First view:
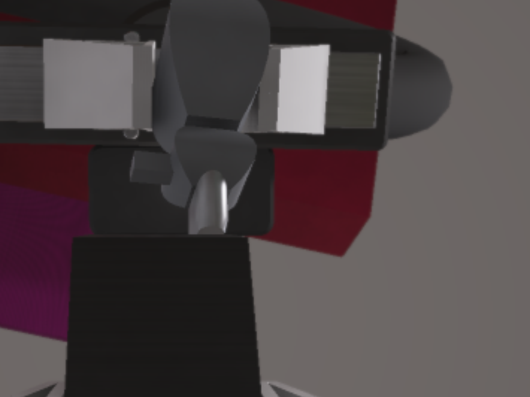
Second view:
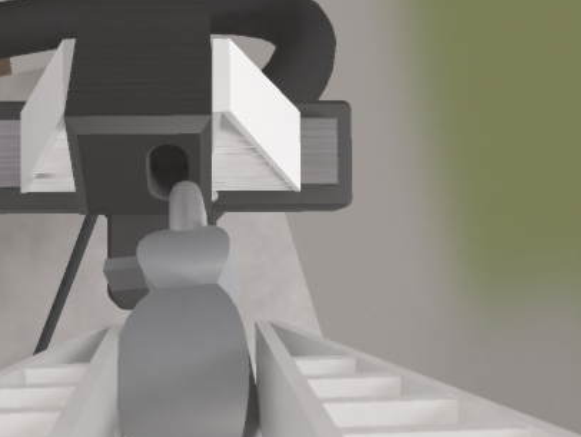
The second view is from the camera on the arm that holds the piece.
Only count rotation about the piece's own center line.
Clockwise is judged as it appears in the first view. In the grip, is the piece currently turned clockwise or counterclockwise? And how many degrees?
Clockwise, 8°

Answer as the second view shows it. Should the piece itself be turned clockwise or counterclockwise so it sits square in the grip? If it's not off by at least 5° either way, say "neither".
Clockwise

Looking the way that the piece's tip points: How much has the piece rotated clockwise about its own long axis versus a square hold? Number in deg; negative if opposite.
-8

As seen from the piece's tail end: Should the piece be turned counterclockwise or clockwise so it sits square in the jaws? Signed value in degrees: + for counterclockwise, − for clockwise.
-8
